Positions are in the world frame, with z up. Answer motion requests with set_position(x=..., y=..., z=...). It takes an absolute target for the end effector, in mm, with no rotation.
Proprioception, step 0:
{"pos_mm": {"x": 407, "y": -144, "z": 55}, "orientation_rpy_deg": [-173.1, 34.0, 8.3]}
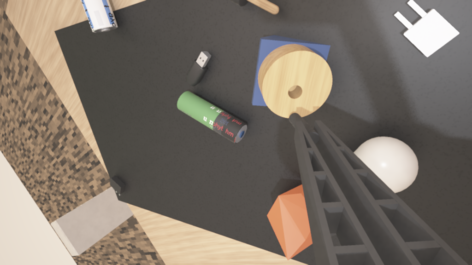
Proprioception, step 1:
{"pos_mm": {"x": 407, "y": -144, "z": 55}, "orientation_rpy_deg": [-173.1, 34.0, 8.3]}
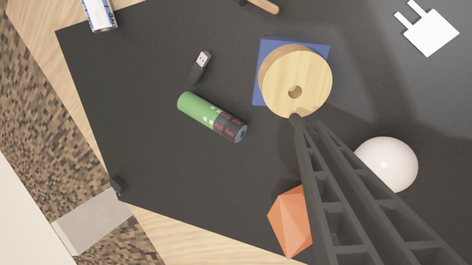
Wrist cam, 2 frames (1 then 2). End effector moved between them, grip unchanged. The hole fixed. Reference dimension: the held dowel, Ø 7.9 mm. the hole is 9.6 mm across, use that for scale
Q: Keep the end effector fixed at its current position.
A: set_position(x=407, y=-144, z=55)
